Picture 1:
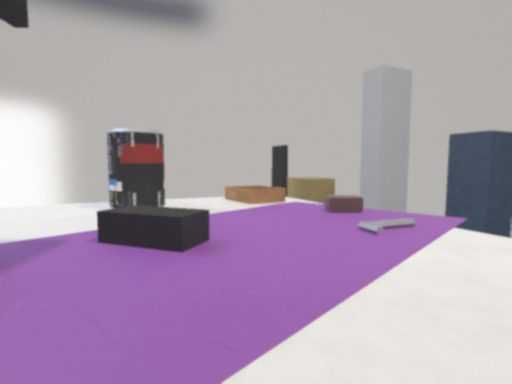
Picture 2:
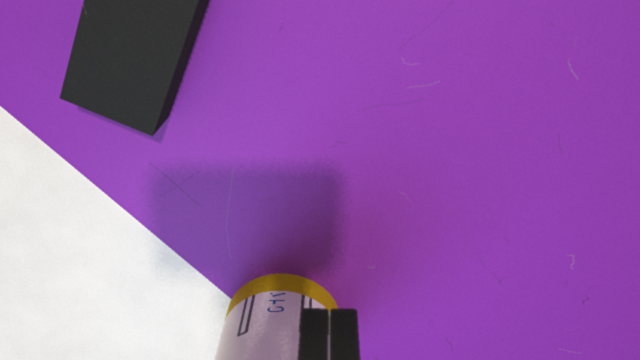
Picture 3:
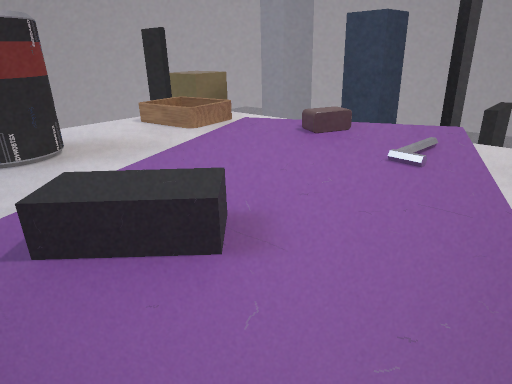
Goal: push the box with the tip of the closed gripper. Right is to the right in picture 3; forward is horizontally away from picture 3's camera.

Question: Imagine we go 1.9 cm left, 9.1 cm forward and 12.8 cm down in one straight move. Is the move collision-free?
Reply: No.
